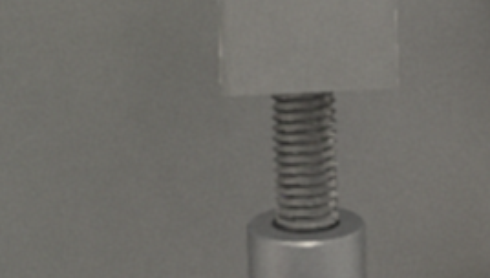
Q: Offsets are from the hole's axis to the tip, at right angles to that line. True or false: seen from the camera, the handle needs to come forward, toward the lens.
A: False

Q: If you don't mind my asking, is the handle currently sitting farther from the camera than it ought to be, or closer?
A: closer

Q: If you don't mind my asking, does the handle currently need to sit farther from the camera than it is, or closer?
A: farther
